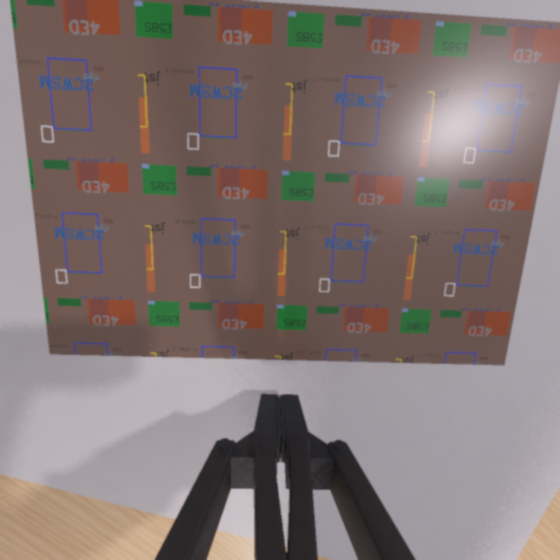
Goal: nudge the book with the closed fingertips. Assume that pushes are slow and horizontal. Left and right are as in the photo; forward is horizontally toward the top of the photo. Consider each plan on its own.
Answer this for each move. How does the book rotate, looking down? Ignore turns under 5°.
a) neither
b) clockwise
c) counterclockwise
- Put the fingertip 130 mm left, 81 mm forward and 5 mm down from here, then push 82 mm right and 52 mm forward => b
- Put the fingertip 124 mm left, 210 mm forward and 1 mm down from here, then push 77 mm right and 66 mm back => c
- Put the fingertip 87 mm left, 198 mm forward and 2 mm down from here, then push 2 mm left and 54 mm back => c
